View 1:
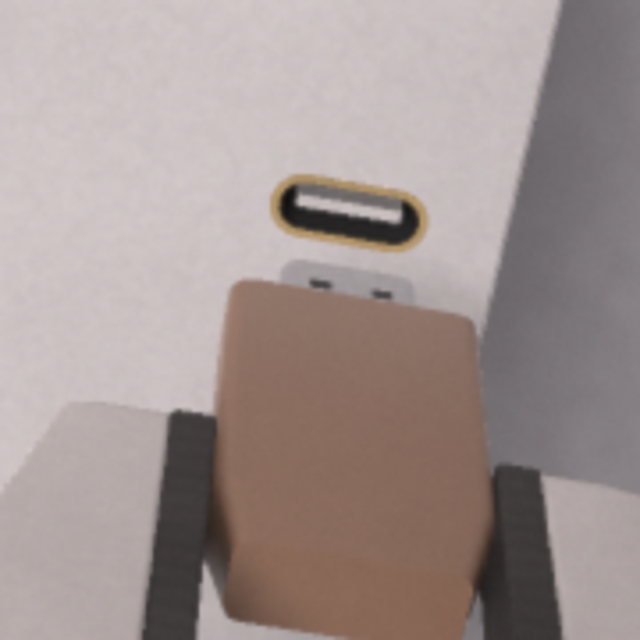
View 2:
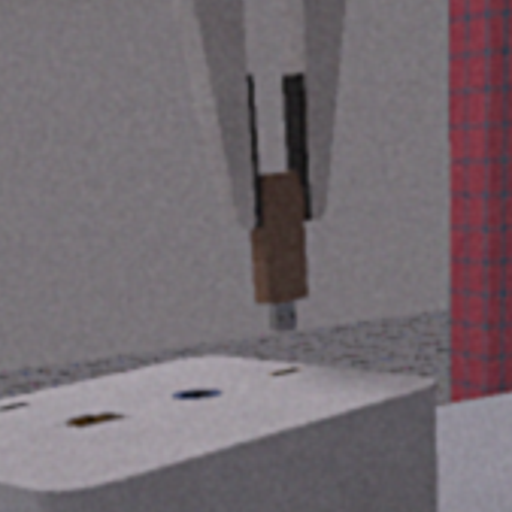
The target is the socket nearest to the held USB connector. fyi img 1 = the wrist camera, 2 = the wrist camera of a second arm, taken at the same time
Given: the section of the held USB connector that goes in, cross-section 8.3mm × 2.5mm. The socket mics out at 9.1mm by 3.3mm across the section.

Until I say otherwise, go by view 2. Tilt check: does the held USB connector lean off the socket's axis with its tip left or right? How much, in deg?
0.0 degrees
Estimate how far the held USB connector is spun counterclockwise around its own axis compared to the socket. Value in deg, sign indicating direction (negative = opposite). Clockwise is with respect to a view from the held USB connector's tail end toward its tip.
0.0
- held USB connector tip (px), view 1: [347, 284]
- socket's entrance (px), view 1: [349, 213]
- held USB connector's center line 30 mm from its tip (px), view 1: [347, 540]
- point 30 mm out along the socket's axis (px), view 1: [349, 439]
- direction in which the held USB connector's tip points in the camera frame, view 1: [0.00, -0.49, 0.87]
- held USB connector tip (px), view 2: [283, 330]
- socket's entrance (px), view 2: [285, 371]
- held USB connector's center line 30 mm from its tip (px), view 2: [276, 197]
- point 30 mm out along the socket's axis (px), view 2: [277, 242]
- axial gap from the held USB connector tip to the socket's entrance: 10 mm
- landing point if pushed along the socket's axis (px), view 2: [286, 372]
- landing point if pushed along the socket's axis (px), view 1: [347, 218]
